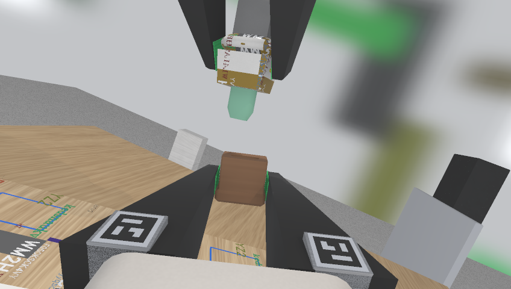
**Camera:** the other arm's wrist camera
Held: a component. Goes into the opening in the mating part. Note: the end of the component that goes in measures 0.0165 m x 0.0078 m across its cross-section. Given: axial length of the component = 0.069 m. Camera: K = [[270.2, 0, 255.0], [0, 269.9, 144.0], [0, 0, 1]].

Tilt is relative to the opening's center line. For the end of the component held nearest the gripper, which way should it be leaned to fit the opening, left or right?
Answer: left

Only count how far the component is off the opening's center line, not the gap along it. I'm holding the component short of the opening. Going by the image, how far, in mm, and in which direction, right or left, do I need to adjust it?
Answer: 6.8 mm, right

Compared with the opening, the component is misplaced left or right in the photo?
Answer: Left

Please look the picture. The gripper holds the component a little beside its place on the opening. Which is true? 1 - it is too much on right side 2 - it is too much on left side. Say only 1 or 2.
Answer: 2
